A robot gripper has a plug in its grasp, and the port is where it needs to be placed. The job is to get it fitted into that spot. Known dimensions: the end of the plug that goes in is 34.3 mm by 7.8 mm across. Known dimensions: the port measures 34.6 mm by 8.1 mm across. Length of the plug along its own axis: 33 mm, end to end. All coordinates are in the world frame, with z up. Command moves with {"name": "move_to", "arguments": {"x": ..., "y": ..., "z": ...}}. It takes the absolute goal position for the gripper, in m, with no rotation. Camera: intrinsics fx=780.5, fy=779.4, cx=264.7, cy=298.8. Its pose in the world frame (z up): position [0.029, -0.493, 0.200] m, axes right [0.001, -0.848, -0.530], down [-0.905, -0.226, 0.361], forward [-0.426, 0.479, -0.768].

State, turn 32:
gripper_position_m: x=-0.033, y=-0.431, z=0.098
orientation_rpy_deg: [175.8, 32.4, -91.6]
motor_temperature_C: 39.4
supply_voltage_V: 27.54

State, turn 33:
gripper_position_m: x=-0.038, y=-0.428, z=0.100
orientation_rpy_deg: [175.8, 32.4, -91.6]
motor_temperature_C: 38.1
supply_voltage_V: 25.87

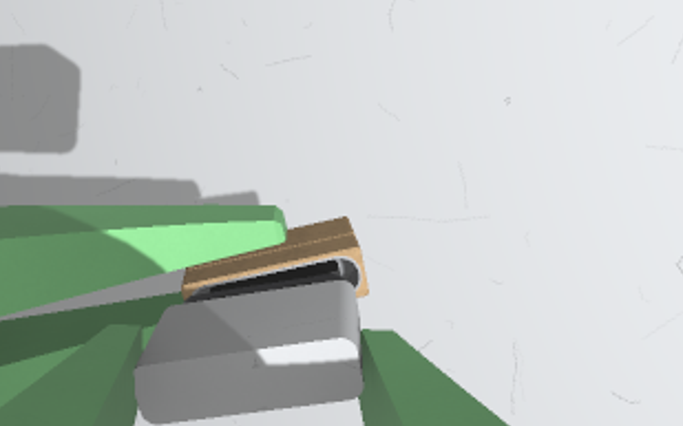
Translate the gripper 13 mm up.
{"name": "move_to", "arguments": {"x": -0.038, "y": -0.428, "z": 0.113}}
